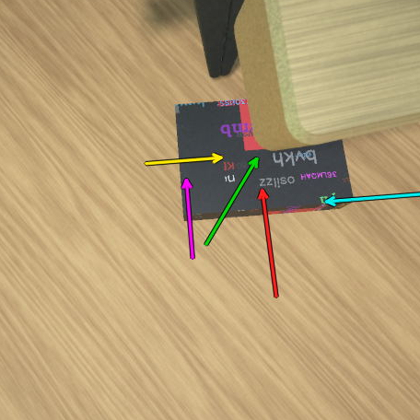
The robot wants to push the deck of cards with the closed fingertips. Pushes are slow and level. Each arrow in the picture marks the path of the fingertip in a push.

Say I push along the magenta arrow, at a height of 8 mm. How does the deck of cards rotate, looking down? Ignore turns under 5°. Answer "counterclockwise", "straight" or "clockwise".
clockwise
